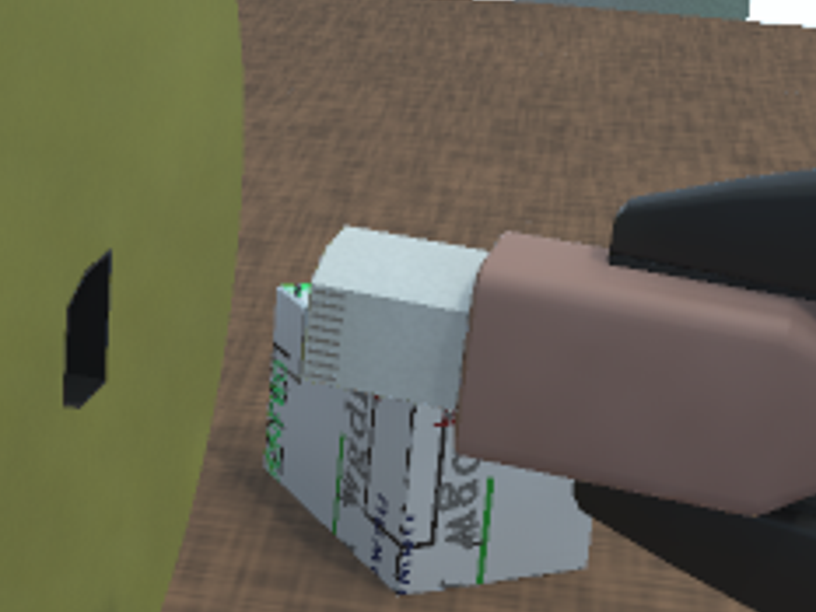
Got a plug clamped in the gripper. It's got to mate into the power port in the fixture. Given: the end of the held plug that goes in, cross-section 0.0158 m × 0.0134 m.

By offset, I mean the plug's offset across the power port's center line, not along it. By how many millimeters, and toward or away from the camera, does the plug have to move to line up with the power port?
6.2 mm away from the camera.

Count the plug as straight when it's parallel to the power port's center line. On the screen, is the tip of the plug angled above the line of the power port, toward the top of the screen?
Yes

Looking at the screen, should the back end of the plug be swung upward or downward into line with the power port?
upward

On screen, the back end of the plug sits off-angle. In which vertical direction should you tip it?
Up

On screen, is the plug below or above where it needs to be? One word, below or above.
above

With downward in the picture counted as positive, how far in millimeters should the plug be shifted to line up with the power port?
+7.1 mm
